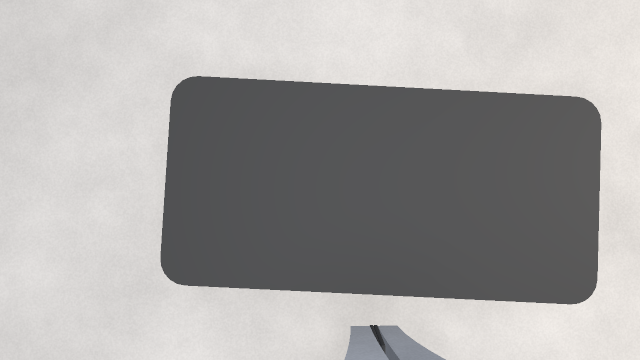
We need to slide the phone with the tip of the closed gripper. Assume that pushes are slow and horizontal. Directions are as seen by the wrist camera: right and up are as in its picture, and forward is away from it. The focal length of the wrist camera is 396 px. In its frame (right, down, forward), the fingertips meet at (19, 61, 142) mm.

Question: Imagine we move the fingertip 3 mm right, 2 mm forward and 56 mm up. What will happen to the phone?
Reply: It slides along with almost no turn.
